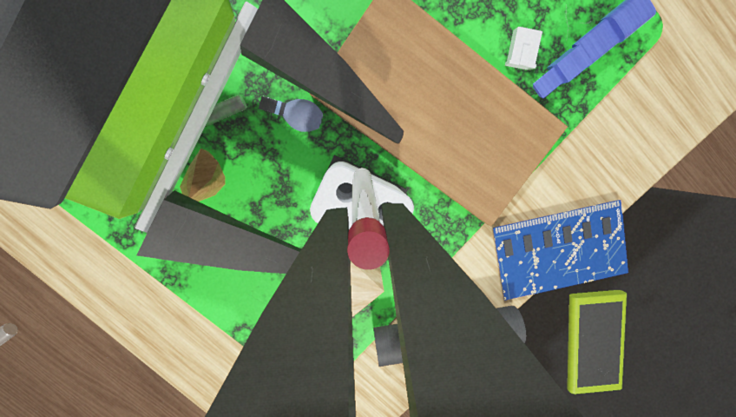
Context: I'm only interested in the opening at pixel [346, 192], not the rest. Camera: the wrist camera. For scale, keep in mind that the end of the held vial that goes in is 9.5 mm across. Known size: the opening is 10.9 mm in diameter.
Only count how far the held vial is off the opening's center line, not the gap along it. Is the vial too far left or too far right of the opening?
right
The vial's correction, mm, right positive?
-8.1 mm
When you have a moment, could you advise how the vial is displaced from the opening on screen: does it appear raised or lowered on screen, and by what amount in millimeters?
Raised, 8.5 mm
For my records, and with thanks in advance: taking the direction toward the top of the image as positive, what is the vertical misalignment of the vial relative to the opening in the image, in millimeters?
+8.5 mm
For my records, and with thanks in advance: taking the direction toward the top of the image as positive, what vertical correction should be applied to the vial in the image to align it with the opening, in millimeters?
-8.5 mm
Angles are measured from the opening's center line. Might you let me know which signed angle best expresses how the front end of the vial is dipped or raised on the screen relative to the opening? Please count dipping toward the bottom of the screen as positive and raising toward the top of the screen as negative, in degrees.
-8°
